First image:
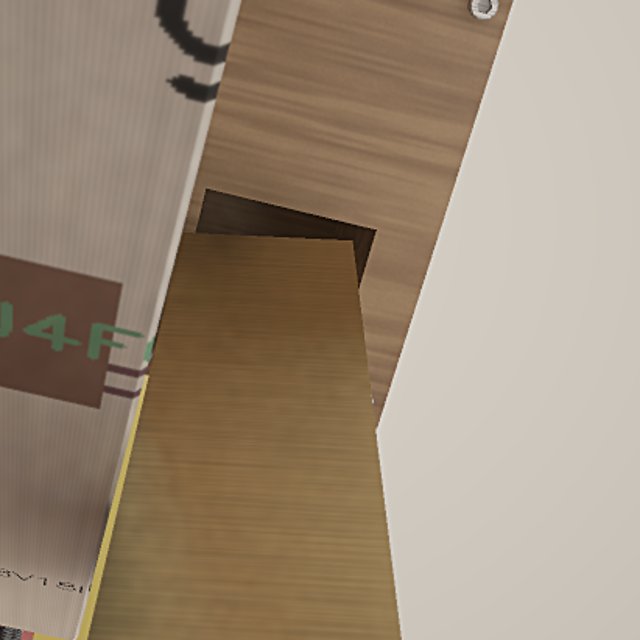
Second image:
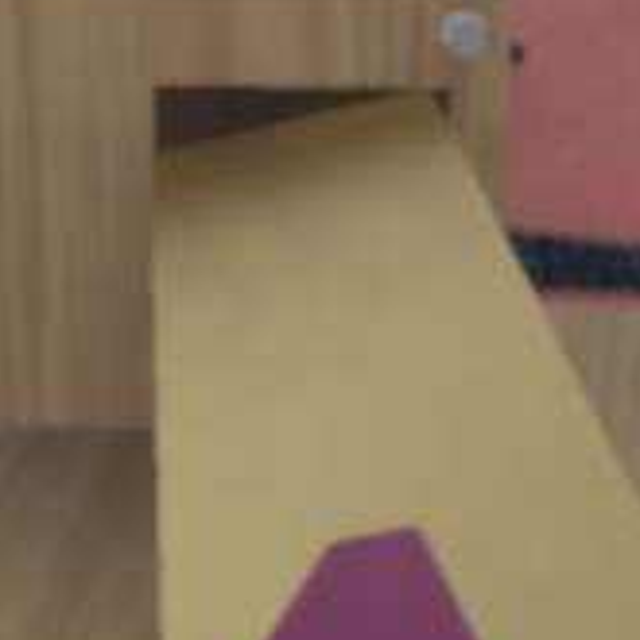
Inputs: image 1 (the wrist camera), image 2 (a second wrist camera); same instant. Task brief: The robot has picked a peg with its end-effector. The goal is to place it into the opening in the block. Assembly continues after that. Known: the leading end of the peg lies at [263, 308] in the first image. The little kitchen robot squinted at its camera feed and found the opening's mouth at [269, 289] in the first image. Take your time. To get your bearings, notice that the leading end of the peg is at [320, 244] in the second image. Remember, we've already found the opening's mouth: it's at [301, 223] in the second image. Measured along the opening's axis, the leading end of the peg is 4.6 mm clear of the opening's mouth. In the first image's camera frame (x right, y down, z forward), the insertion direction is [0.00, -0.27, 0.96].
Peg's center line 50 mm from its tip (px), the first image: [255, 467]
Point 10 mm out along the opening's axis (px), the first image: [271, 307]
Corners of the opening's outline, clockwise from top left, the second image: [152, 84], [449, 88], [444, 356], [159, 352]
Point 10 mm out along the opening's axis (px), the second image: [295, 257]
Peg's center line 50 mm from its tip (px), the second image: [375, 464]
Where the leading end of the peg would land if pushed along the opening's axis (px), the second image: [322, 228]
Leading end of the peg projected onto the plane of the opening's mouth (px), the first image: [263, 300]
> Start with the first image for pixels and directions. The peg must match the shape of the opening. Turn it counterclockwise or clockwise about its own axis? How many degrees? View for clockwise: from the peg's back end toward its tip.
Clockwise, 12.1°
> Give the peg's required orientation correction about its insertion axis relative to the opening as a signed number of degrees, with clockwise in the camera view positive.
12.1°
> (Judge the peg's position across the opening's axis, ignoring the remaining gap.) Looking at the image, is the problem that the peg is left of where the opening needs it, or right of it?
It's left of it.
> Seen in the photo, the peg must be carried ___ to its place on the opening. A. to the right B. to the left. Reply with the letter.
A
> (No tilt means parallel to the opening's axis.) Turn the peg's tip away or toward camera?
away
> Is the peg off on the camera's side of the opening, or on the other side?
the other side
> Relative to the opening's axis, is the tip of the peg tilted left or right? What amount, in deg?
Right, 3.2°
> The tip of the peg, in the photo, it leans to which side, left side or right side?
right
